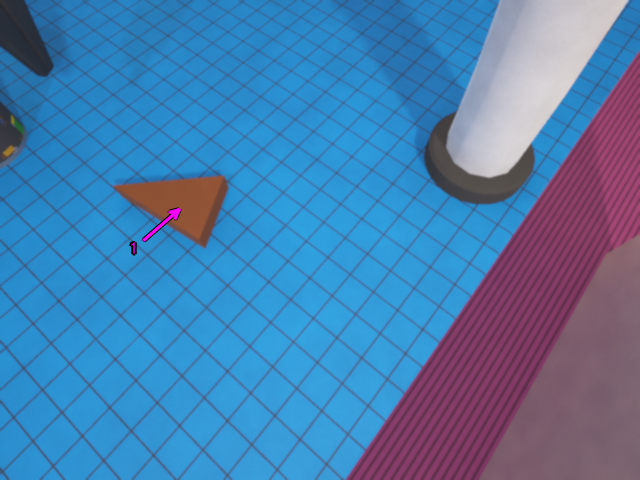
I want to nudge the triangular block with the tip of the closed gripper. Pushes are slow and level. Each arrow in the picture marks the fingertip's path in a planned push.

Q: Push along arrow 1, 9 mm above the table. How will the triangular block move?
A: It slides along with almost no turn.
